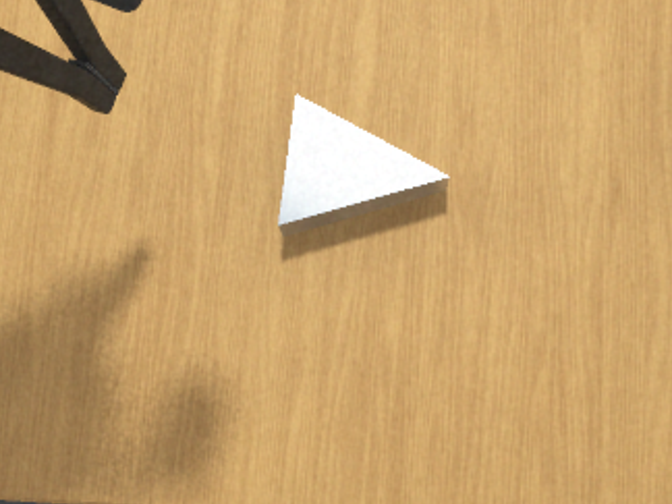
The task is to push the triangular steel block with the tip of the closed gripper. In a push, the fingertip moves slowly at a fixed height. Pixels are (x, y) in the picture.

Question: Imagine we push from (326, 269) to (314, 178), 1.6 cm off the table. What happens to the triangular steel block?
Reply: It slides, and turns clockwise by about 35° (seen from above).
